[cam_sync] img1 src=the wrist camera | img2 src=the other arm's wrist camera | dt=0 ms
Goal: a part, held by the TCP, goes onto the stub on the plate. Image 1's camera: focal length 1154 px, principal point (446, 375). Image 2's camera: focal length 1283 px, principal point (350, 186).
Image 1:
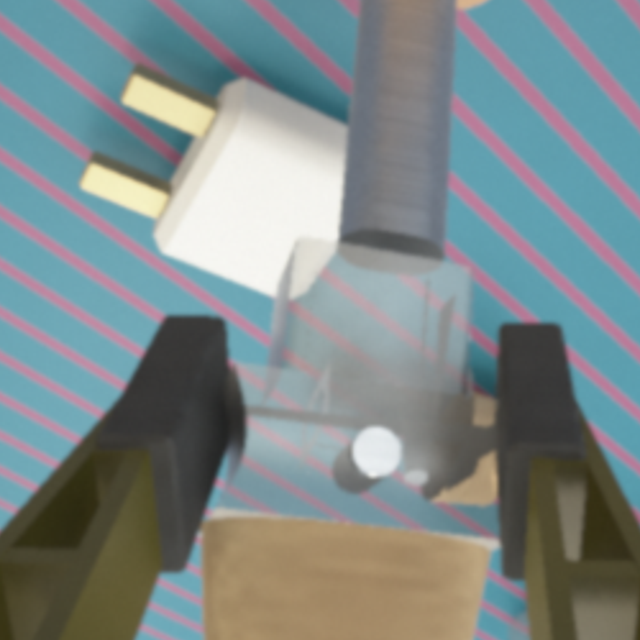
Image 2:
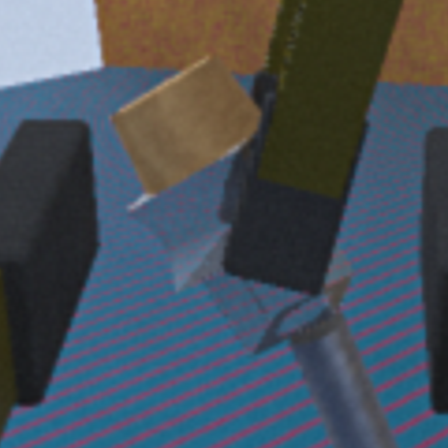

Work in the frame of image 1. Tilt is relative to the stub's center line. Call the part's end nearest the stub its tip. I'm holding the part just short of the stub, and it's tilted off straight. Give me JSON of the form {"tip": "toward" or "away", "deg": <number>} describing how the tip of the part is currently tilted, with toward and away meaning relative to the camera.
{"tip": "toward", "deg": 9}
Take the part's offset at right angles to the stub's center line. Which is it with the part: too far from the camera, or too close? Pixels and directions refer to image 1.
Too far from the camera, 1.2 mm.
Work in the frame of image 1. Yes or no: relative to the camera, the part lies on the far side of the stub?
Yes
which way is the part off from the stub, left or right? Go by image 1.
left
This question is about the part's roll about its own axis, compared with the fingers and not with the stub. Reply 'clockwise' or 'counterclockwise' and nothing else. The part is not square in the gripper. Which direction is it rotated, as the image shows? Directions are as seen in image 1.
clockwise
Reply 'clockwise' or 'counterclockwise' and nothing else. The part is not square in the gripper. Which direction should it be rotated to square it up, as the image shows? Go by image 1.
counterclockwise
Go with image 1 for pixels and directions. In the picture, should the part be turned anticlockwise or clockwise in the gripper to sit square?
anticlockwise
